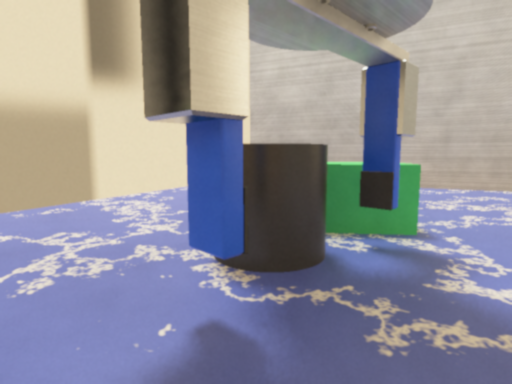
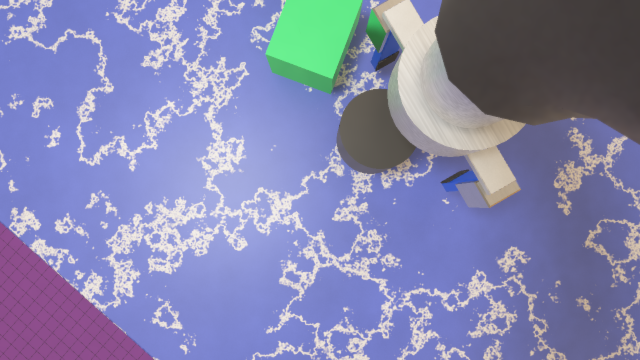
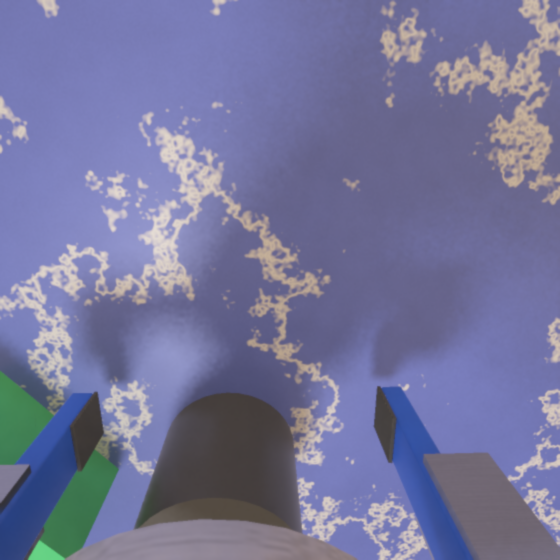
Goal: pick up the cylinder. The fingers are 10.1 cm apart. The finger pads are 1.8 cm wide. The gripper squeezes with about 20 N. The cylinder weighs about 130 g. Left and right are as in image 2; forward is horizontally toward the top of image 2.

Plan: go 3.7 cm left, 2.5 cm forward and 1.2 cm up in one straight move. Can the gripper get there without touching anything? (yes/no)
no
